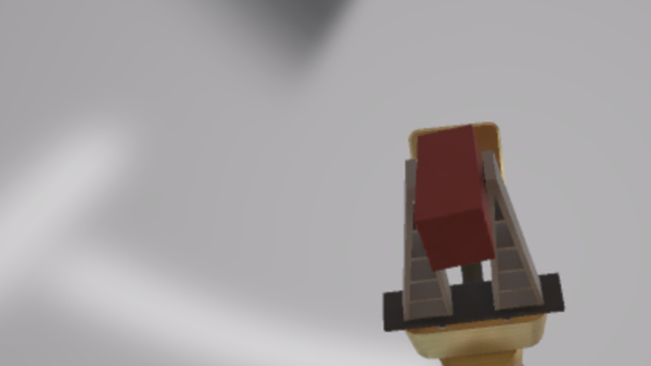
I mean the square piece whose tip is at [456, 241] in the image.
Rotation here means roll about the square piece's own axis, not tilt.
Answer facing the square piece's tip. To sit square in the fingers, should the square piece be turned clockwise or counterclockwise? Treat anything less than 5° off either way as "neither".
clockwise
